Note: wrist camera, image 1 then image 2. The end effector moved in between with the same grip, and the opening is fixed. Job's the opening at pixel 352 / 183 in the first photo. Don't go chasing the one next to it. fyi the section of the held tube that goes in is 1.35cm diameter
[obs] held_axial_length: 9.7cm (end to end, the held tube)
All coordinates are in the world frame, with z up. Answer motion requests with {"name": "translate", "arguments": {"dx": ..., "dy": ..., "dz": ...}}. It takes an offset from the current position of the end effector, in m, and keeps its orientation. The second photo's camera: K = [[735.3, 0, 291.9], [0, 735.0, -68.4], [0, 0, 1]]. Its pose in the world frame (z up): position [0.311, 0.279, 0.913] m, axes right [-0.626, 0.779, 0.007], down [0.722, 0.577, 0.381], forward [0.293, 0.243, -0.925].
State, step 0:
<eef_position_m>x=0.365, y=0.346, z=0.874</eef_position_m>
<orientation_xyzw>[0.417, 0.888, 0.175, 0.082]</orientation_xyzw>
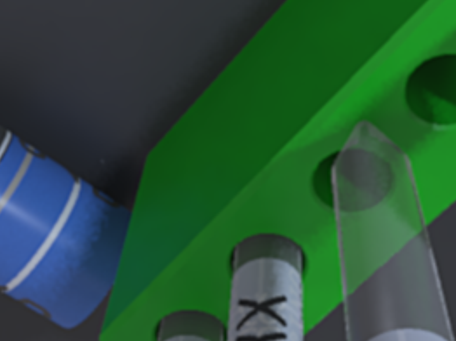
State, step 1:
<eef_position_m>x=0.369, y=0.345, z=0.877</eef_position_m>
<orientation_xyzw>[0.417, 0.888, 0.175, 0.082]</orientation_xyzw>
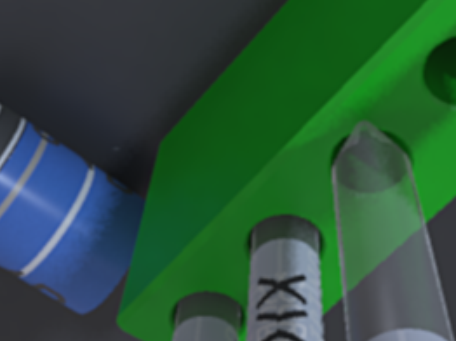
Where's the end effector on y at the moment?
0.345
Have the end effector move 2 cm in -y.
{"name": "translate", "arguments": {"dx": 0.000, "dy": -0.020, "dz": 0.000}}
